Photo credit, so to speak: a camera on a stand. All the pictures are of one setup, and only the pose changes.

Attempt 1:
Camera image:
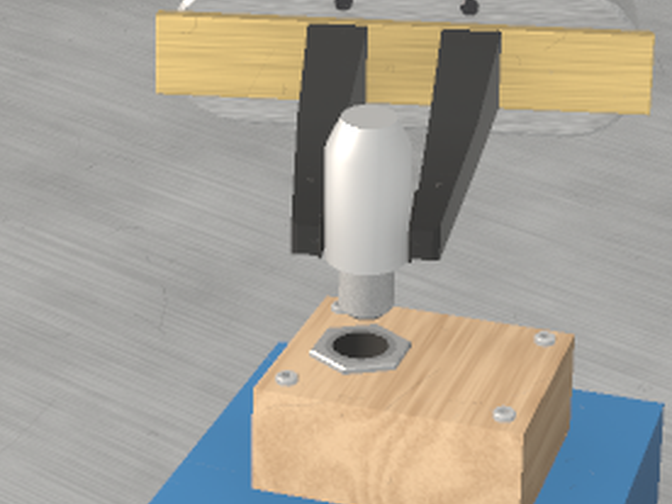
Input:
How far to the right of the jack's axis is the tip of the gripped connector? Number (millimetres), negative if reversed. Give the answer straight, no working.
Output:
+1

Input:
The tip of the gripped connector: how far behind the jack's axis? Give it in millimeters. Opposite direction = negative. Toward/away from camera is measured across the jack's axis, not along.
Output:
+4

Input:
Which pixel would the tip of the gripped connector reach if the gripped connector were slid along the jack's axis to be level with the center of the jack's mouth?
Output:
x=365, y=336

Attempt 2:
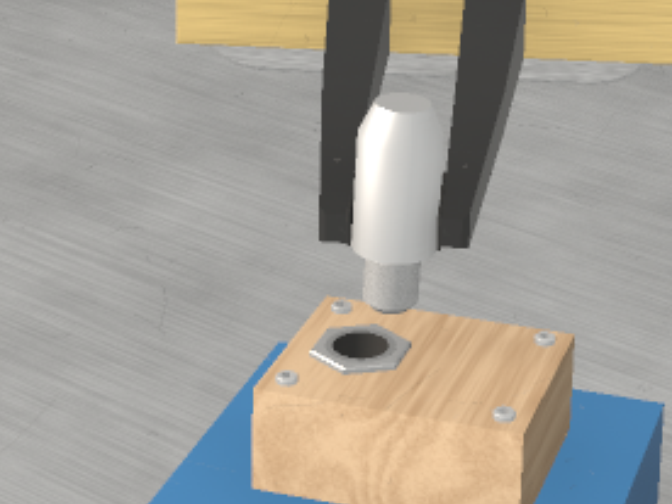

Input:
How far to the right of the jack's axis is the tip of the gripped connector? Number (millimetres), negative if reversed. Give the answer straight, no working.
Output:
+6

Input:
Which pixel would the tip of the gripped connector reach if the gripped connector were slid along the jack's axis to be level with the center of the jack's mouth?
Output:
x=389, y=346
